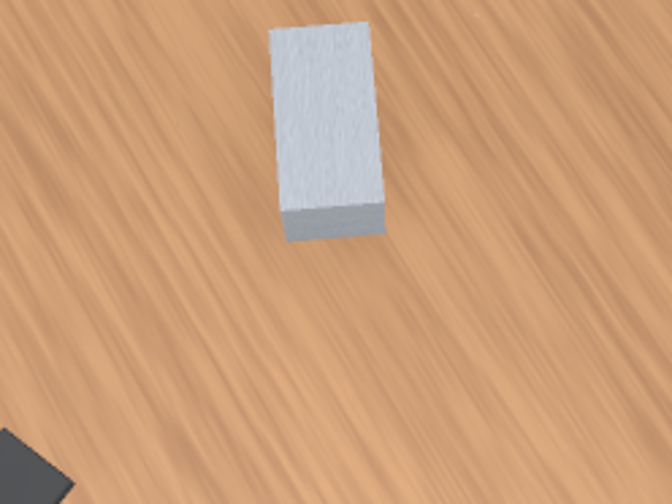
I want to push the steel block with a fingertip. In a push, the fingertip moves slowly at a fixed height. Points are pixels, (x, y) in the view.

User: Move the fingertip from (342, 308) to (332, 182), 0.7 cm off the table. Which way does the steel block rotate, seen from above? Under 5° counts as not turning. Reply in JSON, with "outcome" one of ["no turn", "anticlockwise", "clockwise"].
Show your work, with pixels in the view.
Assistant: In the view, it goes mostly up.
The center of mass is at (327, 132). Projected to the push's height, it's at (328, 142).
The push's line passes through the center of mass.
Pushing up, through the center of mass, slides it with almost no turn.
Answer: {"outcome": "no turn"}
